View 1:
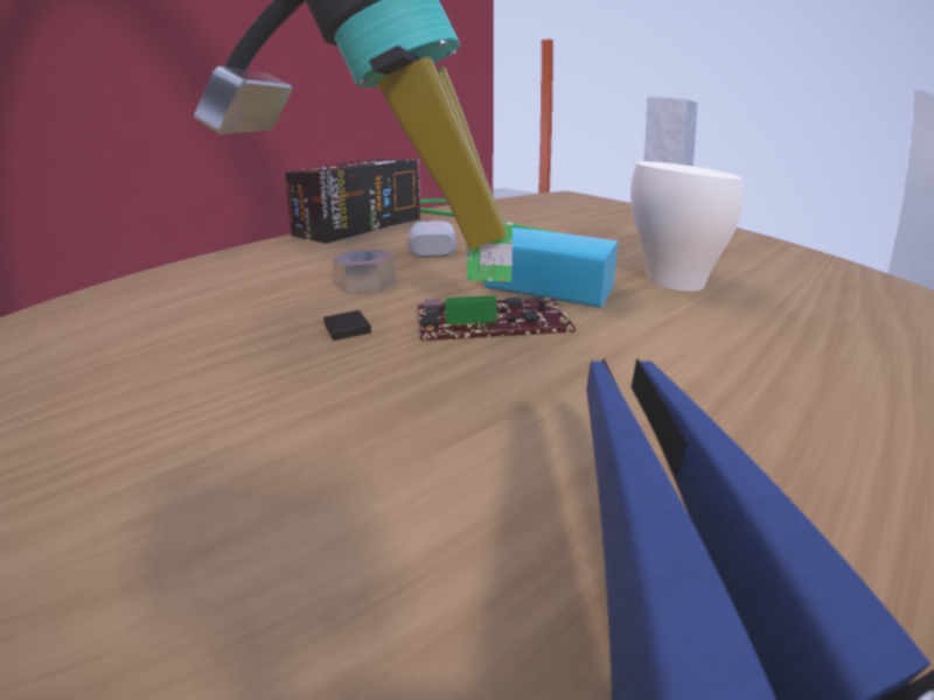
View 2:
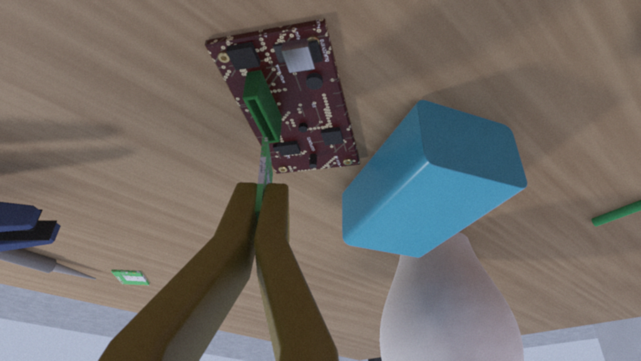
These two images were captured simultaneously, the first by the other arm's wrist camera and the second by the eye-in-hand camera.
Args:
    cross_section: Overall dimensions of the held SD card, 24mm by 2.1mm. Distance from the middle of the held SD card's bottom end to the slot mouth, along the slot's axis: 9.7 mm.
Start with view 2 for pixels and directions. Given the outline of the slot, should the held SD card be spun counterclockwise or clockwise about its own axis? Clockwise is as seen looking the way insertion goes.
Counterclockwise
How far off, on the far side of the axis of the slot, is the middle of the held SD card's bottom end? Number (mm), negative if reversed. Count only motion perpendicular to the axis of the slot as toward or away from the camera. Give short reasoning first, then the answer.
View 2: leading end at (268, 156), slot at (262, 121)
View 1: leading end at (489, 280), slot at (471, 298)
Let g be the gap along the axis, d the offset away from view 2's camera, and s the offset to the right in view 2
s ≈ 3.8 mm
In view 2 it looks 13.2 mm out along the axis: 0.76 g + 0.65 d - 0.01 s = 13.2
In view 1 it looks 9.7 mm across the axis (right is positive): 0.96 d + 0.27 s = 9.7
Solving: g = 9.7 mm, d = 9.0 mm
Final answer: 9.0
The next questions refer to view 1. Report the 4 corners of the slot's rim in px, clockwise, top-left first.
(448, 298), (493, 296), (493, 297), (448, 300)
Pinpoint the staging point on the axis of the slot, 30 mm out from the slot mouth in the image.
(471, 244)
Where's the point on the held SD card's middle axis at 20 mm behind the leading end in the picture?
(489, 244)
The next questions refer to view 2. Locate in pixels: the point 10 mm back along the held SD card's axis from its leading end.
(266, 176)
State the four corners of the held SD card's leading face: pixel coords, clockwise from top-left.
(262, 137), (267, 137), (273, 172), (268, 172)
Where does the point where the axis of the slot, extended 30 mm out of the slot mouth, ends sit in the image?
(254, 186)
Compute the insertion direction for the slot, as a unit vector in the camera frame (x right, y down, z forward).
[0.02, -0.84, 0.54]
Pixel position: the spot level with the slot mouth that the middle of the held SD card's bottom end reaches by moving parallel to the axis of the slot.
(270, 137)
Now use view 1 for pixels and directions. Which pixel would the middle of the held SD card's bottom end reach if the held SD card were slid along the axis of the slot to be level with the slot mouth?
(488, 297)
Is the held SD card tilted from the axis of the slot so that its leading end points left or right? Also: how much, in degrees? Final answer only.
0 deg
